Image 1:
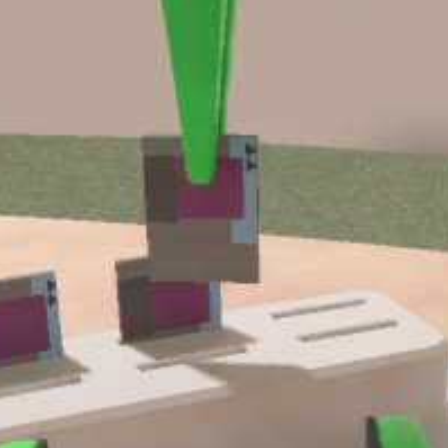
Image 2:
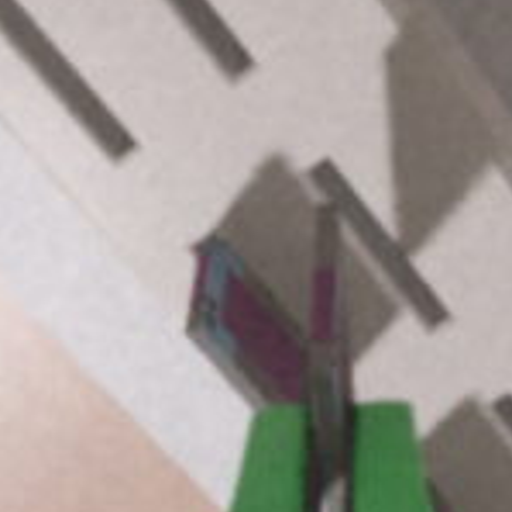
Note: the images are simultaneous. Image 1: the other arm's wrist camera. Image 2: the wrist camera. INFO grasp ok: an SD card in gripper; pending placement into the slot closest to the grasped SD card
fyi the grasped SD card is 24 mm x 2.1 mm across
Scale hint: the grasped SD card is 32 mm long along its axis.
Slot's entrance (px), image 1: (194, 357)
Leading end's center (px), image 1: (204, 280)
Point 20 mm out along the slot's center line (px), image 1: (190, 270)
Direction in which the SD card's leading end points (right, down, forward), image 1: [0.00, 0.90, 0.44]
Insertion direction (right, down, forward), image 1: [0.01, 0.89, 0.45]
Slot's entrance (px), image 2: (382, 248)
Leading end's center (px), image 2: (337, 306)
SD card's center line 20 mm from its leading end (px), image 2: (335, 411)
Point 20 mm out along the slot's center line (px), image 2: (387, 337)
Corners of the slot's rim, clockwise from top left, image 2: (305, 172), (328, 157), (453, 318), (431, 332)
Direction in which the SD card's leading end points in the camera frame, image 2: [-0.06, -0.54, 0.84]
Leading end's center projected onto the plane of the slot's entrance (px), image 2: (337, 236)
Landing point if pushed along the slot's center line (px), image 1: (207, 349)
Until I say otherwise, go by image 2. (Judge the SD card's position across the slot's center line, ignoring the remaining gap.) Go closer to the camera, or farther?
Farther.
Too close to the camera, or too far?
Too close.
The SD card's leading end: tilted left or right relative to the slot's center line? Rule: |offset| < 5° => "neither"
neither
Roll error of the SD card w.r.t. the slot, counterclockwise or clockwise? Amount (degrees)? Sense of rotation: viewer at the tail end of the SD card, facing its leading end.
31° clockwise
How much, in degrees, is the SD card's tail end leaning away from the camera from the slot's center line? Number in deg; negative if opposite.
0
